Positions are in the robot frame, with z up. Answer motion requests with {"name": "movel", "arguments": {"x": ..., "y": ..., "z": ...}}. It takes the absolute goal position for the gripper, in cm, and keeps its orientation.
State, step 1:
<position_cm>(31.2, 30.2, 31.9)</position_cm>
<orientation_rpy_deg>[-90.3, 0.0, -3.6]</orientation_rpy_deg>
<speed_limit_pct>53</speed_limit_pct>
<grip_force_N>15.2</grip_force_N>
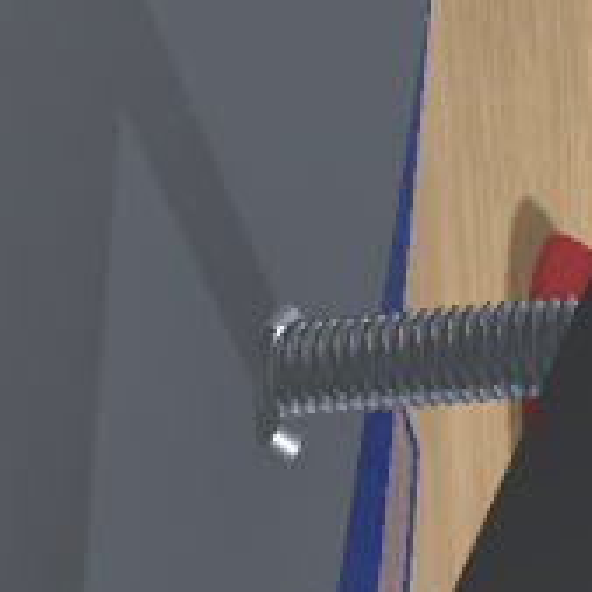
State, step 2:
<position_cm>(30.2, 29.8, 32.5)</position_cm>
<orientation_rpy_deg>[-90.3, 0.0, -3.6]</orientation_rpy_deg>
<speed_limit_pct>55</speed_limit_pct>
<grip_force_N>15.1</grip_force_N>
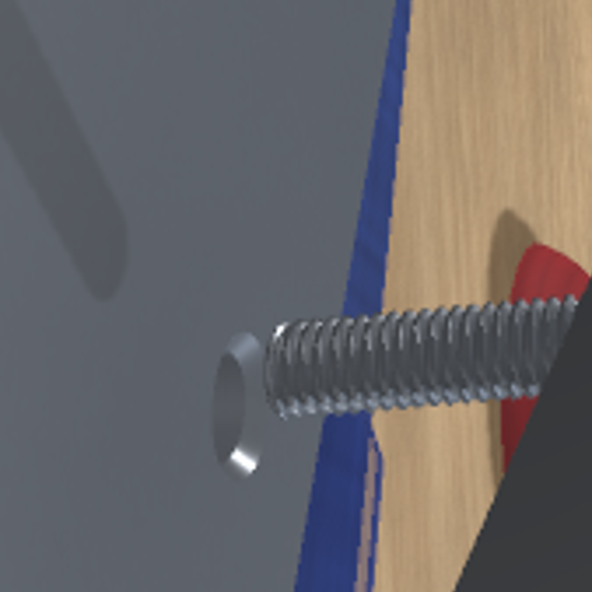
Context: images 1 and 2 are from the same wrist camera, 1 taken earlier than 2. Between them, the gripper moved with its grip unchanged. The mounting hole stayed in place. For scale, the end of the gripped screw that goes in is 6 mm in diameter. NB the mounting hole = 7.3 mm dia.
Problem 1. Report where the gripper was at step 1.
(31.2, 30.2, 31.9)
